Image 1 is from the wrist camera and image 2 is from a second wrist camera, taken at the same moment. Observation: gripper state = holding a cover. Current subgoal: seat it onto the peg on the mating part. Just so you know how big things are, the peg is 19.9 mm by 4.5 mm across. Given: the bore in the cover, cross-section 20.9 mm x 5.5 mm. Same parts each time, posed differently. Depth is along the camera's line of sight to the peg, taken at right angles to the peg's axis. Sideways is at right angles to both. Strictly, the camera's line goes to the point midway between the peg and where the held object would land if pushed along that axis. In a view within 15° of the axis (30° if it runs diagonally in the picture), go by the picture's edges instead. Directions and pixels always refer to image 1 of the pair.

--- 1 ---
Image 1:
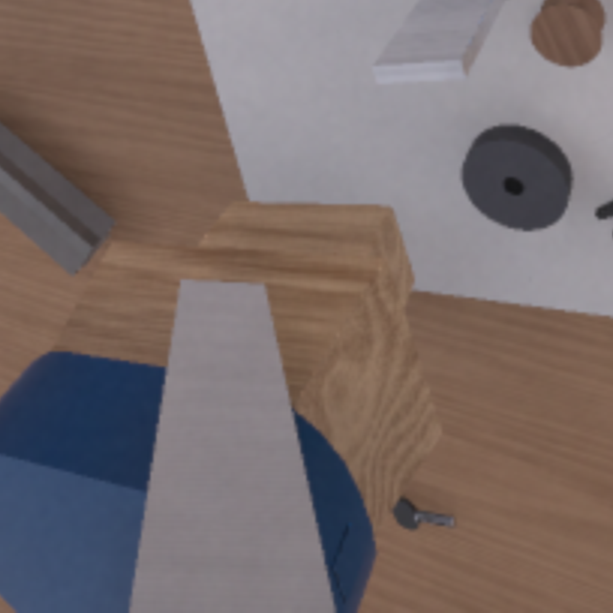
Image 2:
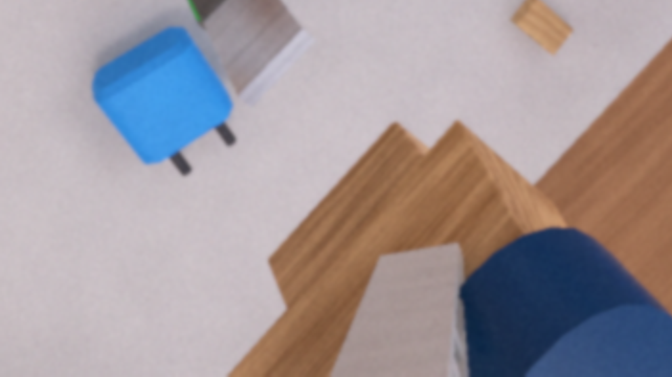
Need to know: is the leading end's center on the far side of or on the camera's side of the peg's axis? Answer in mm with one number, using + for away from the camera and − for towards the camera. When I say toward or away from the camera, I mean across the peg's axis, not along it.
0

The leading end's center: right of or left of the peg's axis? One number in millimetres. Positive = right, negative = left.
0

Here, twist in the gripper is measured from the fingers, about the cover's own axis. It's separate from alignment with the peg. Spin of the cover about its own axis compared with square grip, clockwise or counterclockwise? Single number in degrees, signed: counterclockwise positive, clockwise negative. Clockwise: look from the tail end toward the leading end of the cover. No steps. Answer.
26

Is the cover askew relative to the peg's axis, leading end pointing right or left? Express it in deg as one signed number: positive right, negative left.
0

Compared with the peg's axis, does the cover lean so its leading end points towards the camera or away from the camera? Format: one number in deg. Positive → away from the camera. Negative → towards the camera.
0

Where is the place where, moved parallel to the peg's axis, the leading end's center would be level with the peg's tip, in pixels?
(419, 73)

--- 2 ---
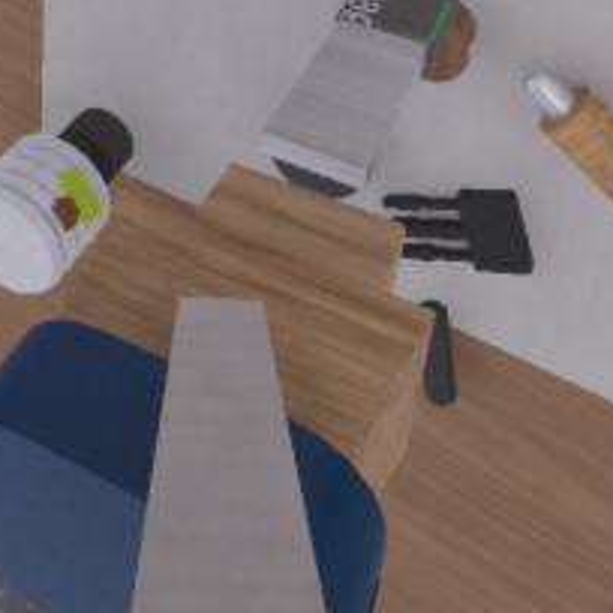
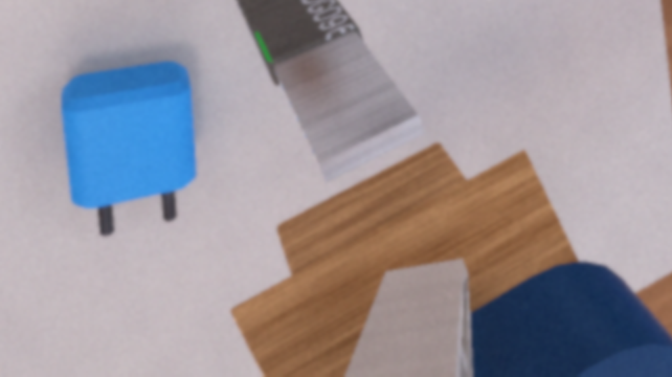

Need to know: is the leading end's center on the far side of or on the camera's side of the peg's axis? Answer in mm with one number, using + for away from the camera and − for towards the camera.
-3

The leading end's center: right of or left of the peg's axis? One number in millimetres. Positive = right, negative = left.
5

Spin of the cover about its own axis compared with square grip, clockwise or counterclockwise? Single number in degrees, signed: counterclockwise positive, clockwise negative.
1

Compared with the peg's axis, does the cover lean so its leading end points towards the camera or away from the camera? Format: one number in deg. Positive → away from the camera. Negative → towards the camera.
2

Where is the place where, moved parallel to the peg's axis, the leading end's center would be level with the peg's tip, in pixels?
(341, 166)

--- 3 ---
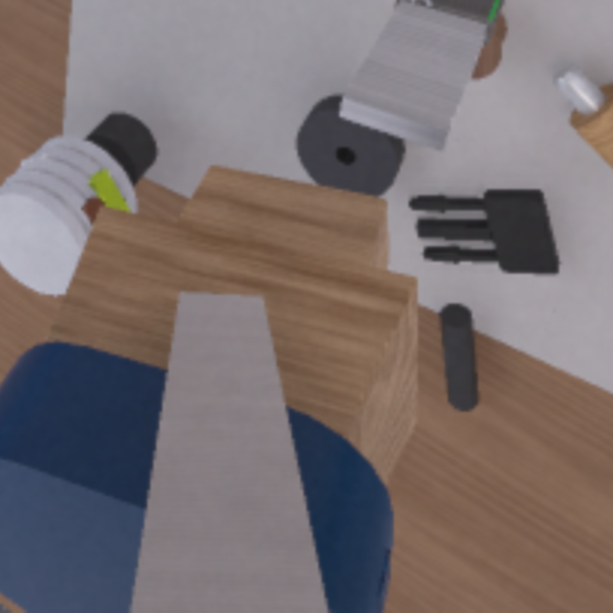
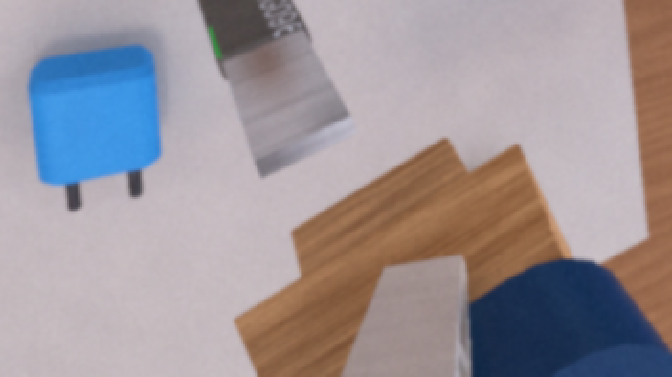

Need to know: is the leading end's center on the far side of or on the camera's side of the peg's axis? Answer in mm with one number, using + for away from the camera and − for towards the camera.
3

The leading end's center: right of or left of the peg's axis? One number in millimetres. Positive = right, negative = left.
-7

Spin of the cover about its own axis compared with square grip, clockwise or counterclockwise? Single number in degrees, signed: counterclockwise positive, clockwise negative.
9

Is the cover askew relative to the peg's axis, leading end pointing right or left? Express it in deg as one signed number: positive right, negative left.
-4

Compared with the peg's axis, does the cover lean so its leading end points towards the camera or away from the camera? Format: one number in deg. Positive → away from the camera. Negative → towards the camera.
-2

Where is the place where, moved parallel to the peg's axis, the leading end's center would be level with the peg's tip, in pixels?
(351, 116)
